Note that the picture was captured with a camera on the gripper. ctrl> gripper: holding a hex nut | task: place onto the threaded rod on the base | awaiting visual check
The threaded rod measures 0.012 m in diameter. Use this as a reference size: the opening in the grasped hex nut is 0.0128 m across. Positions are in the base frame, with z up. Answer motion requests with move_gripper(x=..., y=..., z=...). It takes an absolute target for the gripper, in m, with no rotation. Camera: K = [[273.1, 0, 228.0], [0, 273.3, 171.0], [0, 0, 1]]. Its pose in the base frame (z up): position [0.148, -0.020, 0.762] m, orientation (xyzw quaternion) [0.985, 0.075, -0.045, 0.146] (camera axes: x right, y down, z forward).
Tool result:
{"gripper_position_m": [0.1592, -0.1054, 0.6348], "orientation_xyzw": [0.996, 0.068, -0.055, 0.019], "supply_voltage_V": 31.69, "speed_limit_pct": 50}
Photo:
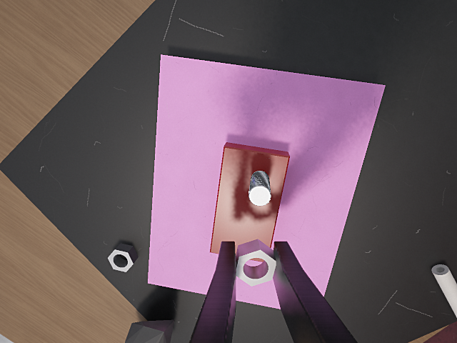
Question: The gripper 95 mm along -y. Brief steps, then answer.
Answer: Now at [0.1592, -0.1054, 0.6348]
Move by [0.0000, -0.0950, 0.0000]
x: 0.1592 + 0.0000 = 0.1592
y: -0.1054 - 0.0950 = -0.2004
z: 0.6348 + 0.0000 = 0.6348
=> move_gripper(x=0.1592, y=-0.2004, z=0.6348)
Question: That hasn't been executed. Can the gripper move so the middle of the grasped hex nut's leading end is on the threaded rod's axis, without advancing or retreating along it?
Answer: move_gripper(x=0.1571, y=-0.0732, z=0.6348)
